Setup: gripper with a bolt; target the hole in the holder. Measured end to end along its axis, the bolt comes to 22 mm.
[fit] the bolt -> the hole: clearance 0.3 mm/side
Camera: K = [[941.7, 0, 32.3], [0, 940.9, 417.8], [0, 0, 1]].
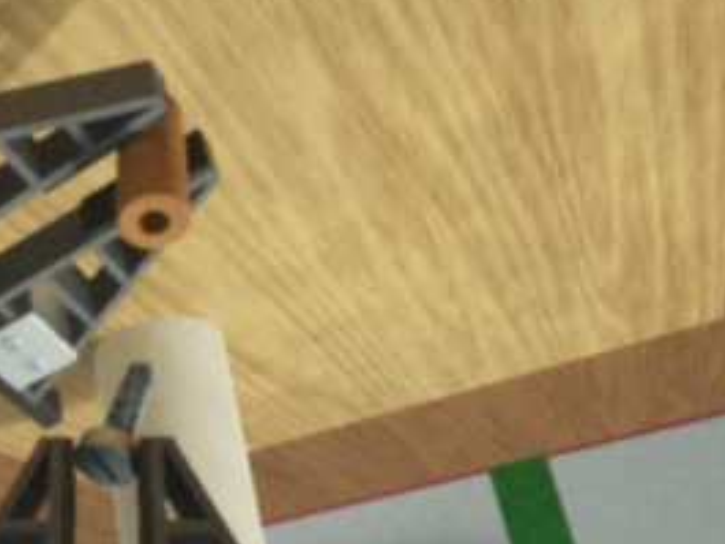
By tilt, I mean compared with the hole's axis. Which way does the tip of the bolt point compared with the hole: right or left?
Right

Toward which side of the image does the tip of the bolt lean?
Right

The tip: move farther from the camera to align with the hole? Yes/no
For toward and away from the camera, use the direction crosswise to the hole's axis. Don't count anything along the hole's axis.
no

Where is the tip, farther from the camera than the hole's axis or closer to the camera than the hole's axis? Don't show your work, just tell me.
farther

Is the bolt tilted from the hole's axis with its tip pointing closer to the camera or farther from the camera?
farther

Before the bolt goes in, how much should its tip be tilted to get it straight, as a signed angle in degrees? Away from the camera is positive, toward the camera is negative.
-12°

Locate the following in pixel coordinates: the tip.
(142, 372)

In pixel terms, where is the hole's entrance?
(153, 223)

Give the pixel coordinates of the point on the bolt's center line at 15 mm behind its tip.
(116, 434)

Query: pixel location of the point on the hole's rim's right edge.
(170, 221)

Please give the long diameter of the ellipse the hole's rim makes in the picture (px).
34

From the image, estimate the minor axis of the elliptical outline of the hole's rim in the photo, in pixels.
25

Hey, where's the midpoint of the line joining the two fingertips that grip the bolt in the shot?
(106, 458)

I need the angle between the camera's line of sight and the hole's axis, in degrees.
42

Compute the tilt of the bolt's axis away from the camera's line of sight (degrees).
42

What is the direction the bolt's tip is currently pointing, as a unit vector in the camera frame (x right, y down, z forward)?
[0.34, -0.65, 0.68]

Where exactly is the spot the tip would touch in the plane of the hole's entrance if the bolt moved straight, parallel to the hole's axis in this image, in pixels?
(138, 260)

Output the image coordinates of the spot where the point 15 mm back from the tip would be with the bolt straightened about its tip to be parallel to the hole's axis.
(145, 450)
